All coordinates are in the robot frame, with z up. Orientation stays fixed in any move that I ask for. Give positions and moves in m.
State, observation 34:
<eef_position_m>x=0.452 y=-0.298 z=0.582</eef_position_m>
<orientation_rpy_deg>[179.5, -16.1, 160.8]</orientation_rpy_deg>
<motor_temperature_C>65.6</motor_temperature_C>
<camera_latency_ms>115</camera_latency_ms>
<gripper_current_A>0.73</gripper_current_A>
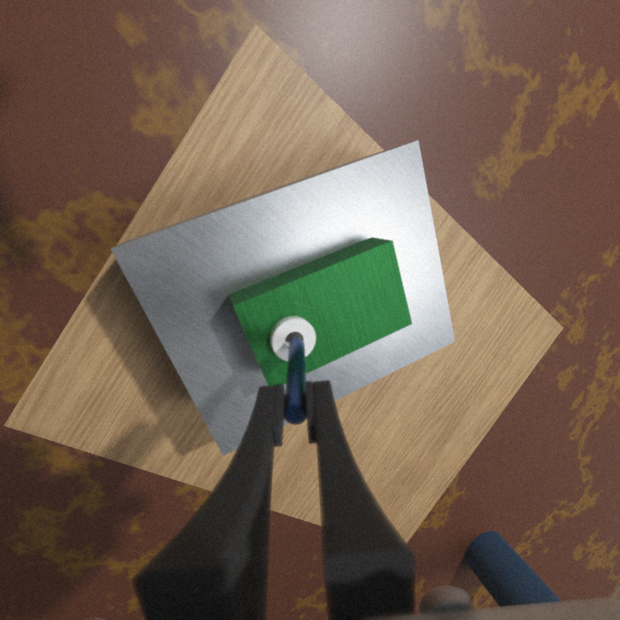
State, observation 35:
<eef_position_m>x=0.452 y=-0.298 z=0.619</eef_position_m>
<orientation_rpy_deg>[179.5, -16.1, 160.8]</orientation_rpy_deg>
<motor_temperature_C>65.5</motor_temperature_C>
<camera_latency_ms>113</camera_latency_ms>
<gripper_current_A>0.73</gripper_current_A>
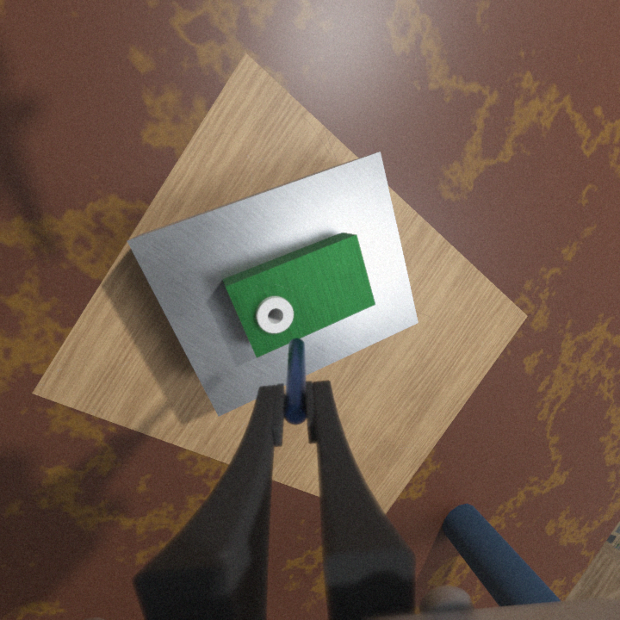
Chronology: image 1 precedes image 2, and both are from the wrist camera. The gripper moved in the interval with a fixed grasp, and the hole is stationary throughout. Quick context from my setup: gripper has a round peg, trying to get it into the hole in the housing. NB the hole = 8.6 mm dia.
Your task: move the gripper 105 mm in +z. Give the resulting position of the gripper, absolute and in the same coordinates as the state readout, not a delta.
x=0.452 y=-0.298 z=0.724
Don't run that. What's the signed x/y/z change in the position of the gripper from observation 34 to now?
x=0.000 y=0.000 z=0.037
